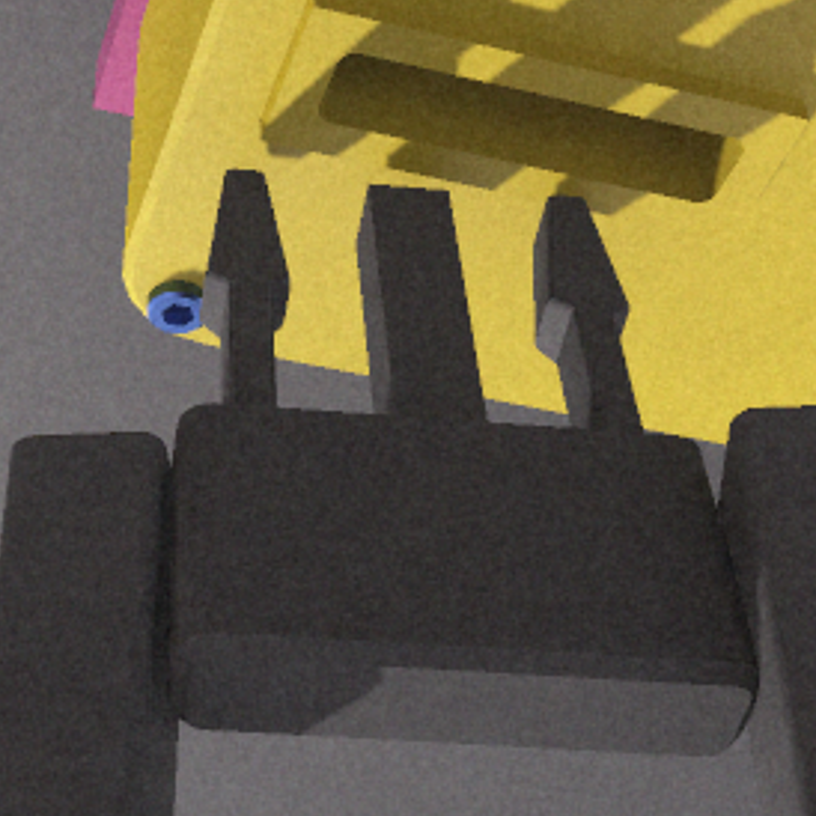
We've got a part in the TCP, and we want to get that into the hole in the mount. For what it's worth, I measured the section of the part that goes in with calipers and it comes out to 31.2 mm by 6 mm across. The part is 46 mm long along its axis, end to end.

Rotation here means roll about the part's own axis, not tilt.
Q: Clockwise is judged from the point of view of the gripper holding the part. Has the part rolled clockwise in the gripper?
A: yes
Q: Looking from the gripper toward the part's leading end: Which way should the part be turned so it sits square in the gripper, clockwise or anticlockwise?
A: anticlockwise
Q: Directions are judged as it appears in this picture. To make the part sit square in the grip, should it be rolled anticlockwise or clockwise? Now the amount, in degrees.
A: 12° anticlockwise
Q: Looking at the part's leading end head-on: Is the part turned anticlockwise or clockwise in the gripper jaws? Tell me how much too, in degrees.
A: 12° anticlockwise
